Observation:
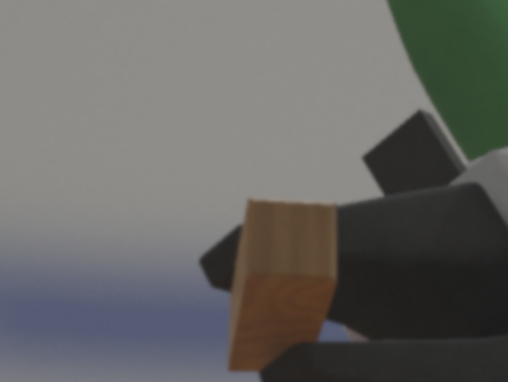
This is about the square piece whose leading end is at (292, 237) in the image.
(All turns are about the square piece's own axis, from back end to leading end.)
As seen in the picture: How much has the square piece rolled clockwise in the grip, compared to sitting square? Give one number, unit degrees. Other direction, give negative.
27.0

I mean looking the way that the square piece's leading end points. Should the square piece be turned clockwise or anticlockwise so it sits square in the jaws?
Clockwise

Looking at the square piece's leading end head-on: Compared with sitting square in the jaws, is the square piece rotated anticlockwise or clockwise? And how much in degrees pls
27.0° clockwise
